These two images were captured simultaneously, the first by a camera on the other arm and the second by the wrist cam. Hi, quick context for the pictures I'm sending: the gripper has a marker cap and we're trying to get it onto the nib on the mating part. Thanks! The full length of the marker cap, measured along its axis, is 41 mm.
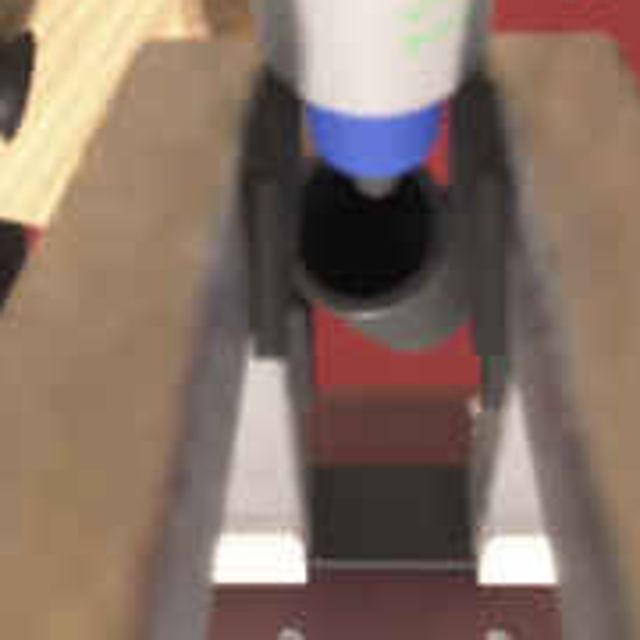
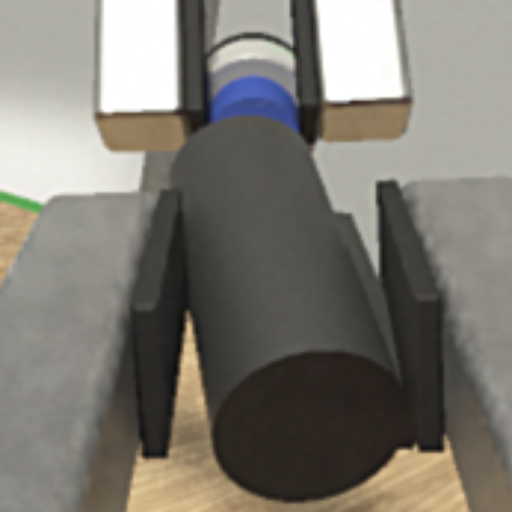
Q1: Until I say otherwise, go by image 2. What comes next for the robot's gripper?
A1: Swing the marker cap's back end 9° left and 20° up in the image, pivoting on its leading end. Move the marker cap 2 mm right. Then guide it straight on.
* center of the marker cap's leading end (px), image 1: [361, 224]
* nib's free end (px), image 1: [375, 176]
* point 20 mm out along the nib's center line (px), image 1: [377, 274]
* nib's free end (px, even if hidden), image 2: [254, 157]
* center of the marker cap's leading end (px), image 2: [241, 178]
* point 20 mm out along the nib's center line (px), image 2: [255, 196]
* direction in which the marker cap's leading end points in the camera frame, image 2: [-0.11, -0.41, 0.91]
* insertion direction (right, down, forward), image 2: [0.06, -0.08, 1.00]
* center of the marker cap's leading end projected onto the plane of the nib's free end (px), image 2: [242, 160]
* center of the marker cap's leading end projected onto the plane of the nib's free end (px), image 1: [359, 173]
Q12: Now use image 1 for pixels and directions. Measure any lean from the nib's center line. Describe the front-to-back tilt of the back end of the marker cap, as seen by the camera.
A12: Leaning away from the camera
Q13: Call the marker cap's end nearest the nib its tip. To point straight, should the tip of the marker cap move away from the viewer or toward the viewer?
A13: away
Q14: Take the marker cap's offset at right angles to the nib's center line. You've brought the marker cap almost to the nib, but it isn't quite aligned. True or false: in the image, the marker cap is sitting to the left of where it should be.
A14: True
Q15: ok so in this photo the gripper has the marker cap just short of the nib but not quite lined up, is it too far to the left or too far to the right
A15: too far to the left
